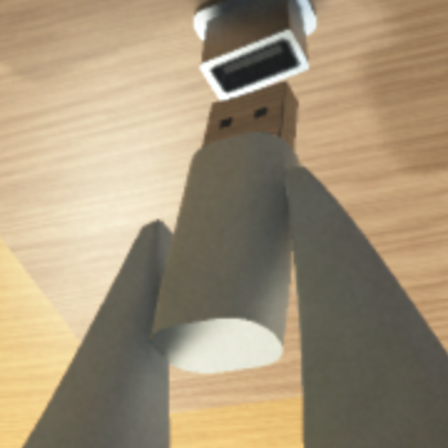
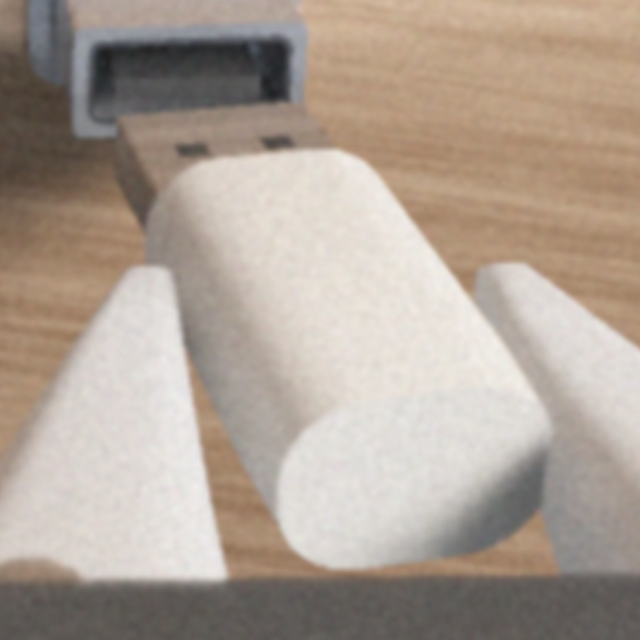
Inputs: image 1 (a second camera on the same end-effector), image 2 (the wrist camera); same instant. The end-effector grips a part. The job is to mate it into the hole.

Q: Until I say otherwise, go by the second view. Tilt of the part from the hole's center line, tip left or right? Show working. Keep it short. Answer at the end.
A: Tip at [209, 140]
30 mm back along its center line: [361, 388]
If it were straight, that would be at [295, 396]
The difference has a component of 65.4 px right
At about 19.86 px/mm, that's 65.4 / 19.86 = 3.3 mm
Its tail end leans asin(3.3 / 30) = 6° that way, so its tip points left
So: Left
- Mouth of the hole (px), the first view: [254, 67]
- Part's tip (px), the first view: [254, 102]
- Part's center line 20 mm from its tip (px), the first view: [237, 209]
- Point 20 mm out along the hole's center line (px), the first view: [254, 154]
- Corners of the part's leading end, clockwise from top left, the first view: [210, 102], [286, 79], [299, 102], [225, 123]
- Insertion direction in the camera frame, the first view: [0.01, -0.65, 0.76]
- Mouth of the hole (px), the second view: [190, 79]
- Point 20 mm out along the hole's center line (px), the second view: [238, 220]
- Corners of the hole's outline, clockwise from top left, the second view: [94, 46], [288, 40], [284, 112], [93, 119]
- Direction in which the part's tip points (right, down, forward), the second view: [-0.18, -0.45, 0.87]
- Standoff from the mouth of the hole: 9.0 mm
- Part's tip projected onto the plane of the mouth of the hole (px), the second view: [189, 81]
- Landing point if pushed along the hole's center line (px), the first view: [254, 66]
